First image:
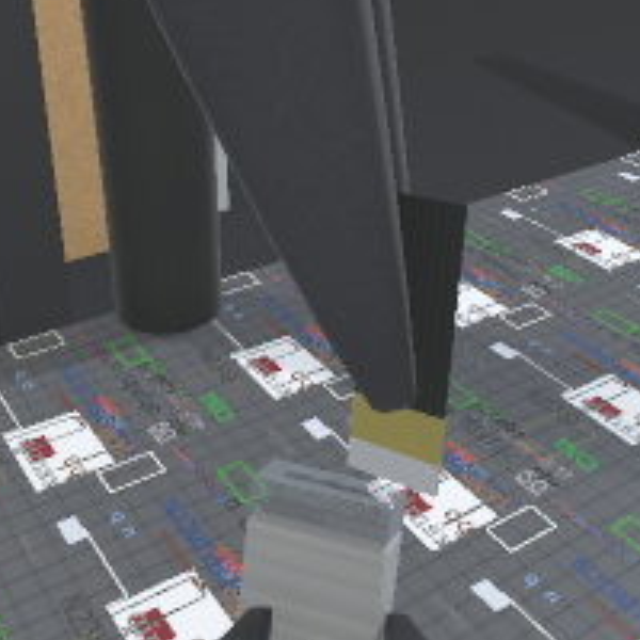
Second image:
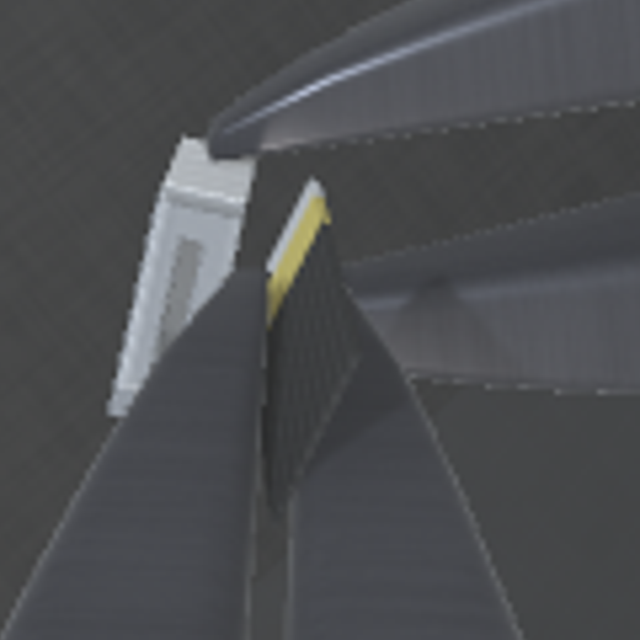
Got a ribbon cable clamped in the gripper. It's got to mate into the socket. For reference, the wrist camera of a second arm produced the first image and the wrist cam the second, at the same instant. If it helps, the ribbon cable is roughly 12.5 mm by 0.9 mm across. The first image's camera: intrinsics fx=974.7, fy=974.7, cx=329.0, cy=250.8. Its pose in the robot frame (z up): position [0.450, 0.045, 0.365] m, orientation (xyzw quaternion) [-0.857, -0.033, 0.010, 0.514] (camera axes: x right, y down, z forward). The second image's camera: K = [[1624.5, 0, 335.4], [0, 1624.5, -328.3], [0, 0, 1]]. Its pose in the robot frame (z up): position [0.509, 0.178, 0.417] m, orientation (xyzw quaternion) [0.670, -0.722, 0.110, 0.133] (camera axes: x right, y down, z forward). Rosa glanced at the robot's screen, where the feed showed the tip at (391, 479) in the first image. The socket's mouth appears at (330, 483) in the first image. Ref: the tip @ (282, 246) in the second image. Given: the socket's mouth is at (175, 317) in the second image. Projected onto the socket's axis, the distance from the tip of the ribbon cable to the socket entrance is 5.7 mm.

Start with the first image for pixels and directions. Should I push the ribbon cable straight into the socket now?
Not yet. Swing the ribbon cable's rear end 2° right and 6° to the far side, pivoting on its tip. Twist it 14° counterclockwise, as seen from its rear end. Shift the ribbon cable 7.8 mm left and 10.4 mm to the far side. Then guide it straight in.
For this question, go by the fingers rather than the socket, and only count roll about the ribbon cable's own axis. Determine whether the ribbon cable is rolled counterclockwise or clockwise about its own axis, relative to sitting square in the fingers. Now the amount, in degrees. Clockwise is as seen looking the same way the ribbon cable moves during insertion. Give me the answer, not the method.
clockwise, 24°
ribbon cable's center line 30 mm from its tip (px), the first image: (413, 243)
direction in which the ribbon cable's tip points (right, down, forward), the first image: [-0.07, 0.97, 0.24]
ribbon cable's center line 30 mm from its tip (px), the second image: (309, 400)
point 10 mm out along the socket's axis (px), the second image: (161, 360)
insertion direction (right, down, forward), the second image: [0.01, 0.03, 1.00]
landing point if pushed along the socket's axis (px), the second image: (285, 226)
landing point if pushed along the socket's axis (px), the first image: (385, 522)
